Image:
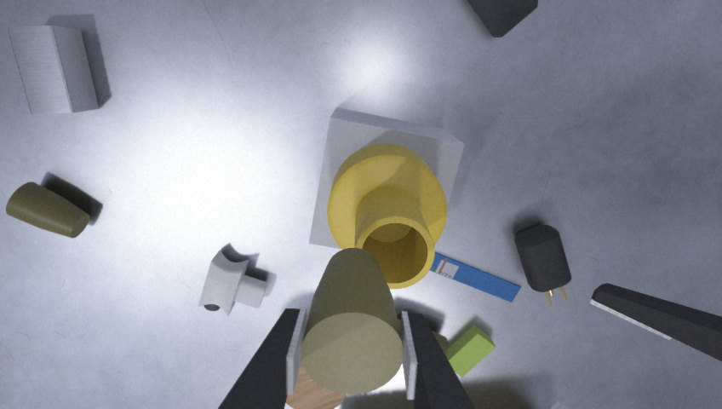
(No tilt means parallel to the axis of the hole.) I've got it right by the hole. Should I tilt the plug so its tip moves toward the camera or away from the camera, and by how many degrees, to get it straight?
Tip away from the camera, 4°
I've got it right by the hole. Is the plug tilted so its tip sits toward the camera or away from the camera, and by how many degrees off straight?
Tip toward the camera, 4°
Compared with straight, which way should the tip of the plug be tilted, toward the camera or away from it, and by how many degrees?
Away from the camera, 4°
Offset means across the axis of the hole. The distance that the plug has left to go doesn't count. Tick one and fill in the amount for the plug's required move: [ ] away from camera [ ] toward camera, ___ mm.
Away from camera, 1.9 mm
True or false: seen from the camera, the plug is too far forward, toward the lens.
True
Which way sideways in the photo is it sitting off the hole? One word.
left
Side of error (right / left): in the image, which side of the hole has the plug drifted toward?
Left
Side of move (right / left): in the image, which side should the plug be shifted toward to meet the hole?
Right
